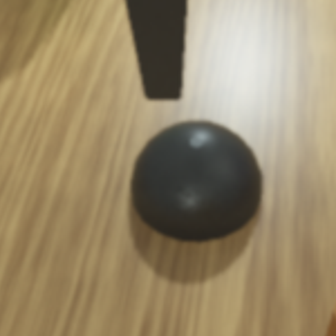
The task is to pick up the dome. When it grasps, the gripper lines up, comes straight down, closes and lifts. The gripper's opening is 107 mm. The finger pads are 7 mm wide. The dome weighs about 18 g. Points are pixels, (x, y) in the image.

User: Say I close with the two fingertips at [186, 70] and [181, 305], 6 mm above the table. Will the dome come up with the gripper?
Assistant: Yes
